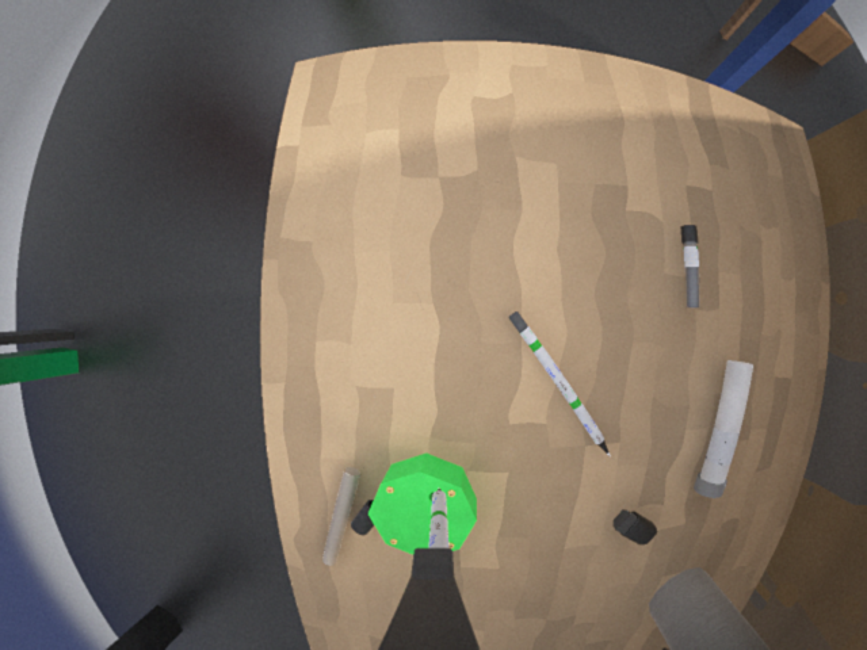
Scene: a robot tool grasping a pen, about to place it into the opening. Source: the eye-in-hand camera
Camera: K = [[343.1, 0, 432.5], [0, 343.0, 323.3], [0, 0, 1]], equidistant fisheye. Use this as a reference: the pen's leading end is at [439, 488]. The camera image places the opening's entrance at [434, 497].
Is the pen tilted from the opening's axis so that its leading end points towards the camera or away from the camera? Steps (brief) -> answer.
If it were straight, the pen would be seen about 30° from end-on
It's seen about 16° from end-on
Its back end leans 30 - 16 = 14° towards the camera, so its leading end points away from the camera
=> away
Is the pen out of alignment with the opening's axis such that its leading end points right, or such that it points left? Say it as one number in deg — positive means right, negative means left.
-3
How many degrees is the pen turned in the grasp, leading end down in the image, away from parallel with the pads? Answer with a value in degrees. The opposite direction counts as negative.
+10
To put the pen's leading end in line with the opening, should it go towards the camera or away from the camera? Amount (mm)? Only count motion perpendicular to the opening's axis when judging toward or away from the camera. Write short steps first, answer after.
Leading end at [439, 488], opening at [434, 497]
Gap along the axis ≈ 10.7 mm
Pushed straight in, it lands at [440, 481]
Its miss has a component of 16.9 px towards the camera
Scale that way ≈ 1.19 px/mm
Offset = 16.9 / 1.19 = 14.2 mm
=> away, 14.2 mm
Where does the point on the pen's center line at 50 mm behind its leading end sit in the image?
[439, 513]
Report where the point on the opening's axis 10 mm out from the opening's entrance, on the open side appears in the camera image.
[433, 504]
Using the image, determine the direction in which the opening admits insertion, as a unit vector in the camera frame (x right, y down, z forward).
[0.11, -0.03, 0.99]
